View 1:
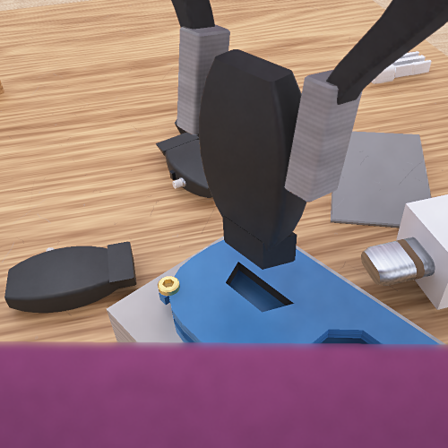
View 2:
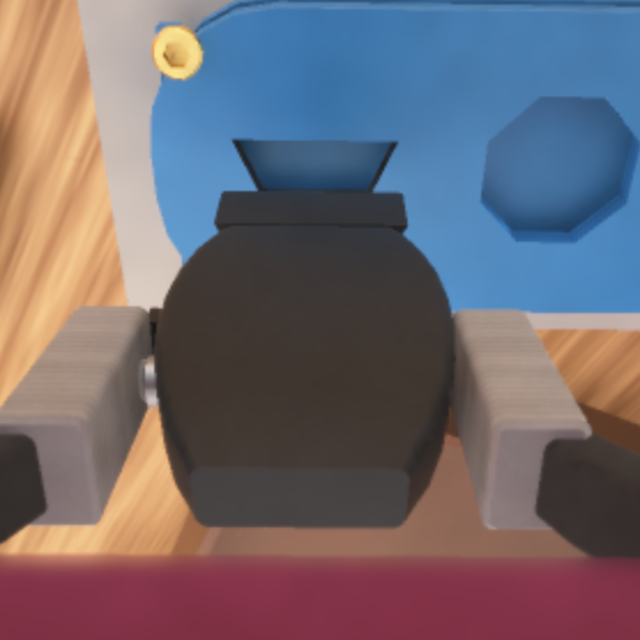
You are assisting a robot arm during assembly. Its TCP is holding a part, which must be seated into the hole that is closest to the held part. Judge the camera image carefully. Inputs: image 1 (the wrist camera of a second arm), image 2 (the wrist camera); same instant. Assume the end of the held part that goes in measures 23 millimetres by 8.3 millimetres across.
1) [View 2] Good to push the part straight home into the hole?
Yes. It's lined up and straight, so guide it straight in.
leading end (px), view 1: x=253, y=248
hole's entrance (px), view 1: x=254, y=289
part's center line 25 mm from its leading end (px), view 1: x=253, y=173
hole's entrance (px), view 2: x=315, y=170
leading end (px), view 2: x=312, y=220
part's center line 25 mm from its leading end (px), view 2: x=308, y=322
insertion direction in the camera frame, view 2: [0.00, -0.62, 0.79]
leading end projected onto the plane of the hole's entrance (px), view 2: x=315, y=170
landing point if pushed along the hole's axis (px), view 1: x=254, y=289
